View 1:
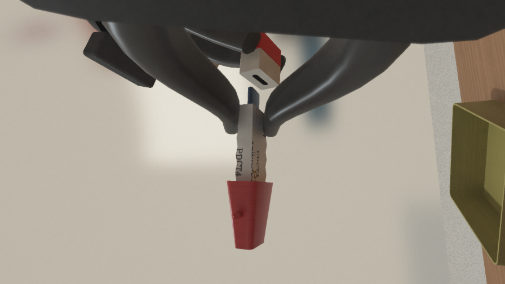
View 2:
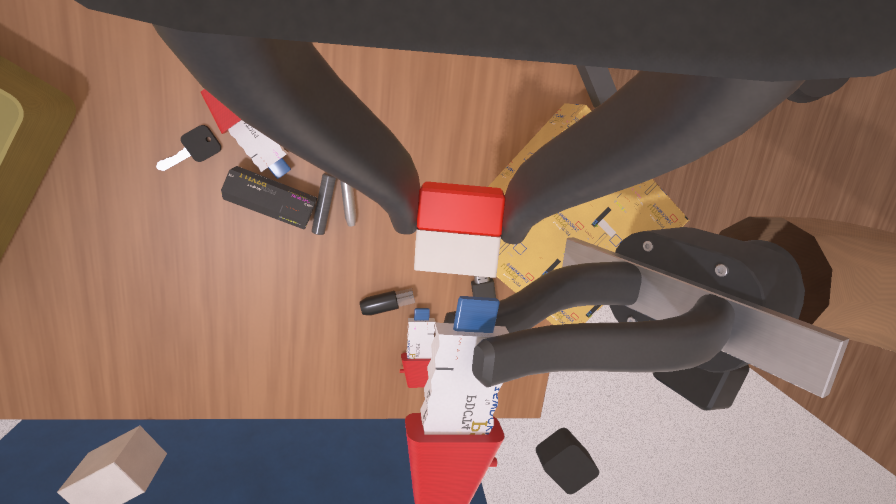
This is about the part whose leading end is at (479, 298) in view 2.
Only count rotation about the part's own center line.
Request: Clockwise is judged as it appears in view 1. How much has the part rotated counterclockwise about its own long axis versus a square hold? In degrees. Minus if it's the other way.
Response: +21
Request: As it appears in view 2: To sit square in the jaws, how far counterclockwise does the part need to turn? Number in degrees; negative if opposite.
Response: +21
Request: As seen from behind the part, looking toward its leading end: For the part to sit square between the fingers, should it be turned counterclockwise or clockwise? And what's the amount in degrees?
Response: 21 deg clockwise
